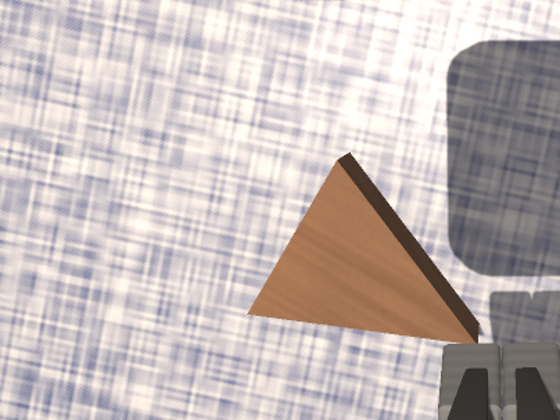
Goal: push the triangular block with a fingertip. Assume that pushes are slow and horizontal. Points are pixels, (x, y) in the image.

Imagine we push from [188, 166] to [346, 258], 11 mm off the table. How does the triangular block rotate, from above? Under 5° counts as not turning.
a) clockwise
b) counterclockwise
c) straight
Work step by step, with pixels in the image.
In the image, it goes mostly right.
The center of mass is at [360, 265].
The push's line passes through the center of mass.
Pushing right, through the center of mass, slides it with almost no turn.
Answer: c
